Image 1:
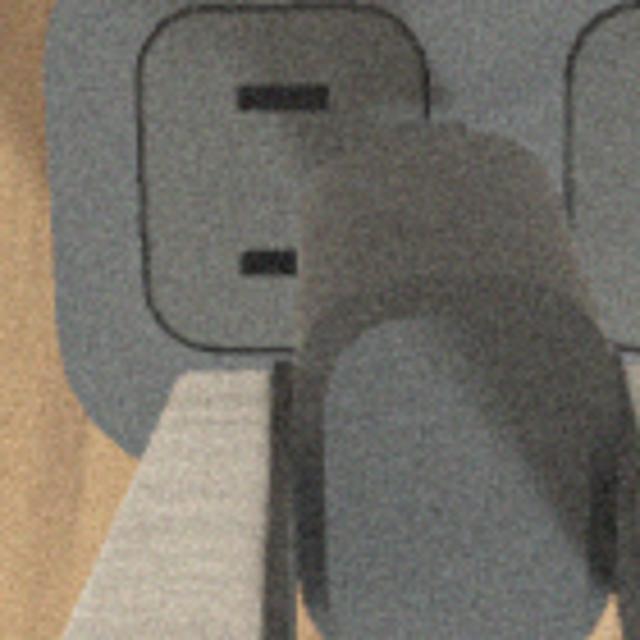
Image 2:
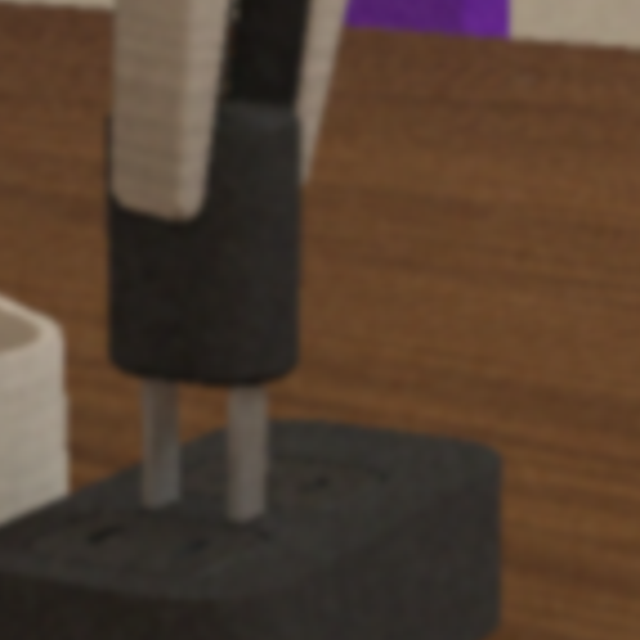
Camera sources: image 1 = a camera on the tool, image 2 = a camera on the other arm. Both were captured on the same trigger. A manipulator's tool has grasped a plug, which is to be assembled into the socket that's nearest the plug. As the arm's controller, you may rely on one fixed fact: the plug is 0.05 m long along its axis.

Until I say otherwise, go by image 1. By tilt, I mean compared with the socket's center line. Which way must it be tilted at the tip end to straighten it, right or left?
right
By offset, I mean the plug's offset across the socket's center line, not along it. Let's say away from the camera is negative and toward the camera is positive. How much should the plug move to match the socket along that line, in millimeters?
+0.7 mm
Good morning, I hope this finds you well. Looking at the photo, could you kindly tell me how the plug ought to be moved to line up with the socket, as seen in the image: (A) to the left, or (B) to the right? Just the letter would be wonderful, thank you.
A
